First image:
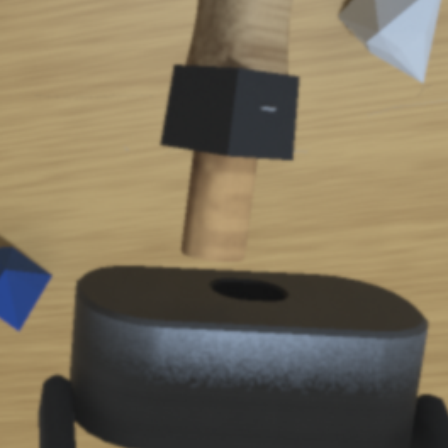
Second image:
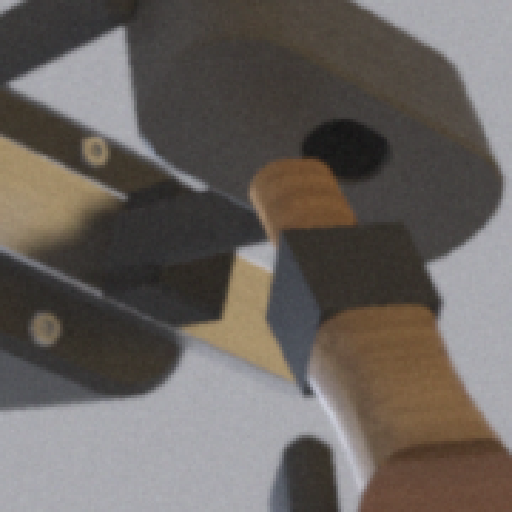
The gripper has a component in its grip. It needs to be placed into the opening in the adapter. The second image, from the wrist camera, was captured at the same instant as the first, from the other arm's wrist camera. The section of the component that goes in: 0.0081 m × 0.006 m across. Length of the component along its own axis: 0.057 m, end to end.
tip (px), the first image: (212, 256)
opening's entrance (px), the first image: (248, 289)
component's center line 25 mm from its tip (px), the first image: (238, 49)
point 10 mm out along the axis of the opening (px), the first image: (257, 212)
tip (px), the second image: (290, 182)
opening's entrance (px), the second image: (345, 152)
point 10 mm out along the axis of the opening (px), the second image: (367, 223)
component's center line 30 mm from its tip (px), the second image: (405, 419)
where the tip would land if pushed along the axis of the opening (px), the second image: (281, 147)
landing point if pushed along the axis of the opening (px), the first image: (208, 296)
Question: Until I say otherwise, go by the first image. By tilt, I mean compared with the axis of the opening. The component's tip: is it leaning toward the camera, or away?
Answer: toward
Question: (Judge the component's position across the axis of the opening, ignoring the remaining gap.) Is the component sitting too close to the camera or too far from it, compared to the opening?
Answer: Too close
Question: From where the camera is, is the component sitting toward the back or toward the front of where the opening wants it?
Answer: front
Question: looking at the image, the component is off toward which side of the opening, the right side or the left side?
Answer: the left side
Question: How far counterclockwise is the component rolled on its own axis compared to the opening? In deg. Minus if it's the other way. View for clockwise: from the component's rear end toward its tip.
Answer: 31.7
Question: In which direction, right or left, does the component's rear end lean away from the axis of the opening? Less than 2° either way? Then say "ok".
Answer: ok
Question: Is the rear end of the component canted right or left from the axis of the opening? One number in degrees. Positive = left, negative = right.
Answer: -1.1
